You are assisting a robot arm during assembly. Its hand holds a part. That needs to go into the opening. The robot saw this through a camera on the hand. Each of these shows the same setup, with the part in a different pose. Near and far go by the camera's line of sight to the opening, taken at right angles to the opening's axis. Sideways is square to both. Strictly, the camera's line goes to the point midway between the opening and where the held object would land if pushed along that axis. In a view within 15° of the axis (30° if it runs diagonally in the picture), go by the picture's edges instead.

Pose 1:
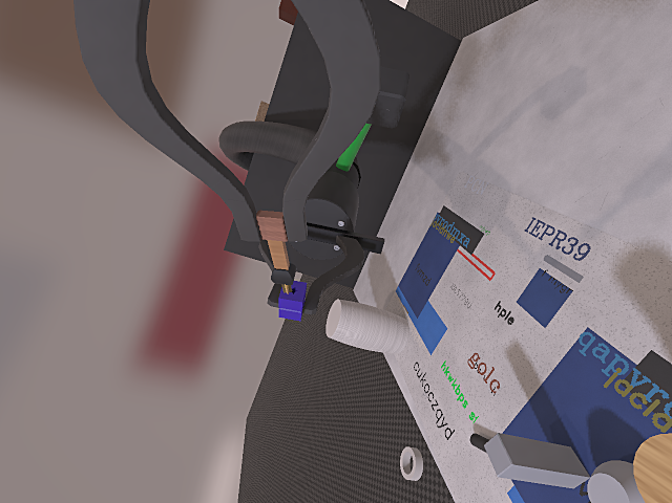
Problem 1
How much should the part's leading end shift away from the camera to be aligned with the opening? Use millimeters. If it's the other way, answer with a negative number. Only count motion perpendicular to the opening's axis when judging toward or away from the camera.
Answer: +5.6
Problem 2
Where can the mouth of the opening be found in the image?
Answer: (293, 290)

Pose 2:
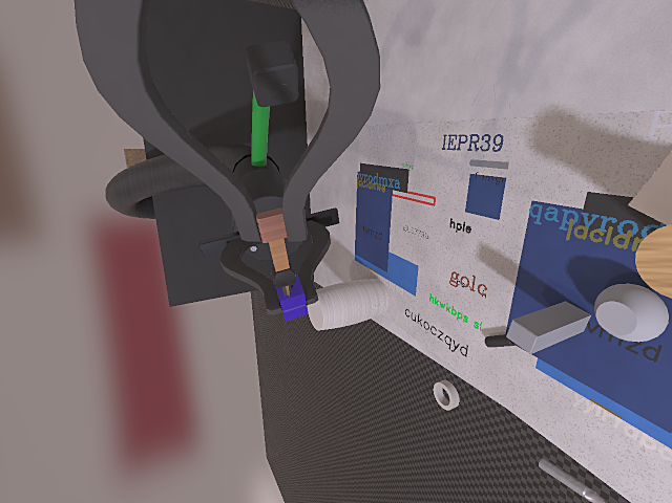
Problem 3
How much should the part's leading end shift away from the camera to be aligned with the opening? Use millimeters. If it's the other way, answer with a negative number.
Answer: +3.5
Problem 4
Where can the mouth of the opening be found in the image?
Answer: (289, 287)

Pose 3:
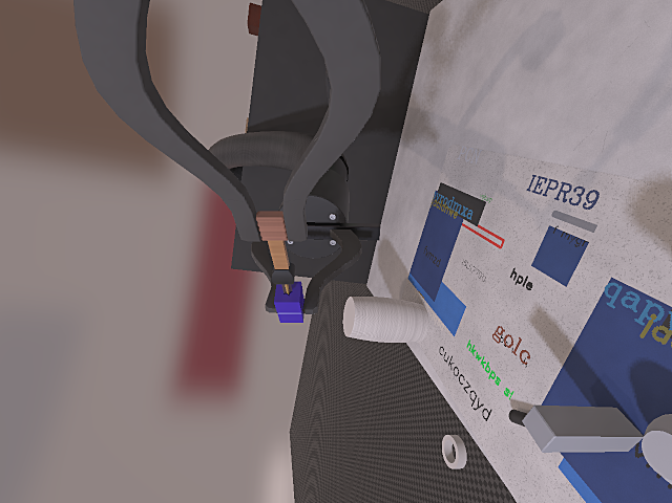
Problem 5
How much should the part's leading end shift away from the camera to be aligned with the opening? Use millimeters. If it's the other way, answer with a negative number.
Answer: 0.0
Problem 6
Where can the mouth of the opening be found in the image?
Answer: (287, 291)

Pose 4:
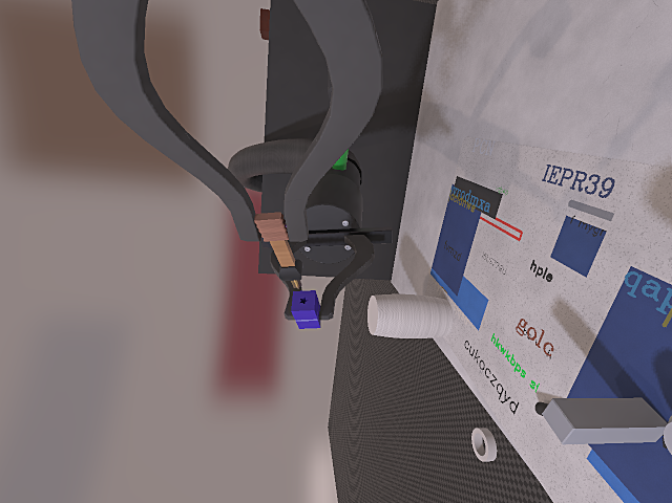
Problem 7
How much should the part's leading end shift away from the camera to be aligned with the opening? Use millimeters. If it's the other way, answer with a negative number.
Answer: 0.0
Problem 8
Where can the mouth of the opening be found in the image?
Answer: (303, 300)
